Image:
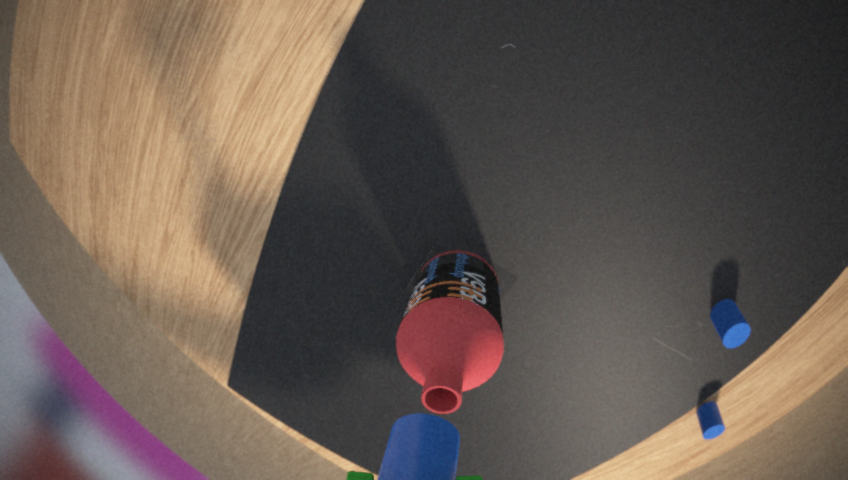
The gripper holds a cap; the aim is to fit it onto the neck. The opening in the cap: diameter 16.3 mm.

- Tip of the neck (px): [441, 400]
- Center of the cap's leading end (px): [425, 434]
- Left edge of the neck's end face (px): [421, 396]
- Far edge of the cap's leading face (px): [422, 453]
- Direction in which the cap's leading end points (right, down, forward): [0.15, -0.38, 0.91]
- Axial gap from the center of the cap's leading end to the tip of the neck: 29.2 mm
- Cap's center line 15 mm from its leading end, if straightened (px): [417, 473]
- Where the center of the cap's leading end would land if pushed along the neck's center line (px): [436, 376]
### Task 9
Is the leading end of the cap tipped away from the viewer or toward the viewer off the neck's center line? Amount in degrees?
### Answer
Toward, 4°
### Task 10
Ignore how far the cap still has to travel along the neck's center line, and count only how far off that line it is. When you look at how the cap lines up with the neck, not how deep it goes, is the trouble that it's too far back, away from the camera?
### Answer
No
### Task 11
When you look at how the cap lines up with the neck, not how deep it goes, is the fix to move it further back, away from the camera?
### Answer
Yes
